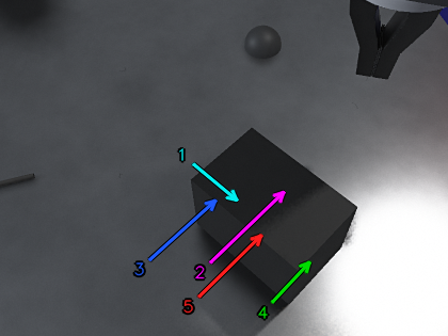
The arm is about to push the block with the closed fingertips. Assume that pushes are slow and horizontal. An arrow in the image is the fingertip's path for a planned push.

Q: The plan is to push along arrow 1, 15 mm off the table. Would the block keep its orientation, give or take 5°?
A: Yes
